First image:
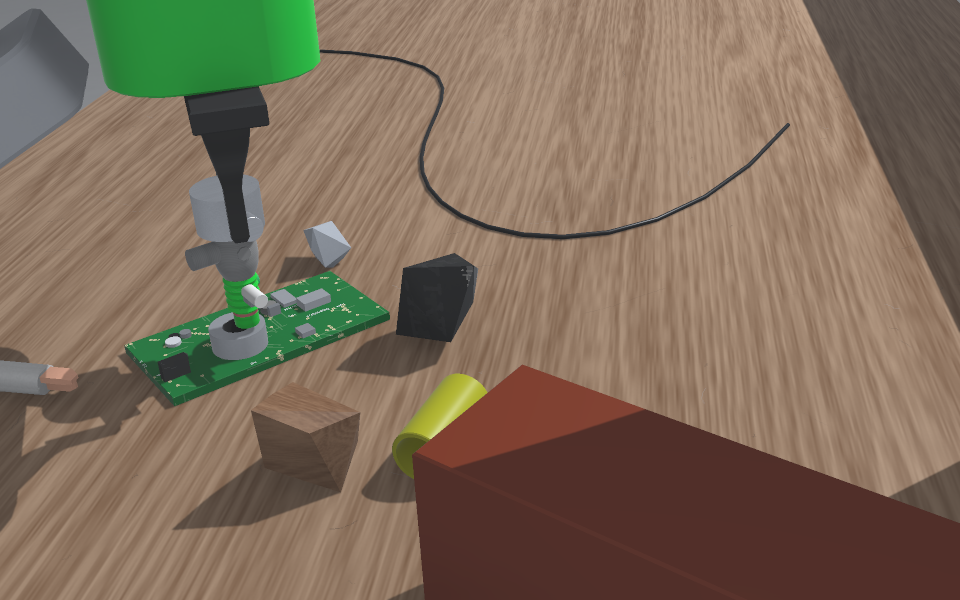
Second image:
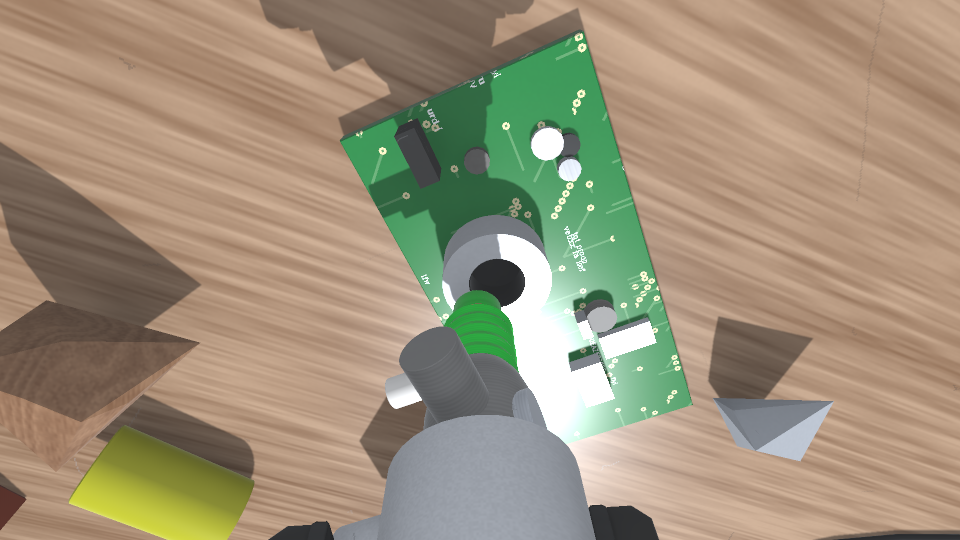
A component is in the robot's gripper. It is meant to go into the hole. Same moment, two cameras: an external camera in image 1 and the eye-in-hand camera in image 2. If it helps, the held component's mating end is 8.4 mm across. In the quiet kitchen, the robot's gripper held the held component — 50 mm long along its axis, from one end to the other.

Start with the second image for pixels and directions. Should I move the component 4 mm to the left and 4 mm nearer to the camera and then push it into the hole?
Not yet. That move goes the wrong way. Move the component 4 mm to the right and 4 mm nearer to the camera. Then guide it straight in.
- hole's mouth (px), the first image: (236, 325)
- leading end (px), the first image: (247, 322)
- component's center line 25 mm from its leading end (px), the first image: (236, 257)
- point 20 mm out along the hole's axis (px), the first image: (227, 274)
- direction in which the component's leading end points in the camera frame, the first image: [0.04, 0.87, 0.50]
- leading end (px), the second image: (477, 309)
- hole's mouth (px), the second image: (497, 283)
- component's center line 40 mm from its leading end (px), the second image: (484, 516)
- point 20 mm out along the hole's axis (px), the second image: (504, 355)
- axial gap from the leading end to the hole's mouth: 2 mm
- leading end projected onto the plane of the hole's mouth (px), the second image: (476, 302)
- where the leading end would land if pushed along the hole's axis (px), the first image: (248, 328)
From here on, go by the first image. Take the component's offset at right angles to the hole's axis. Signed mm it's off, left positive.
-4 mm
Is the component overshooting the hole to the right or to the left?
right
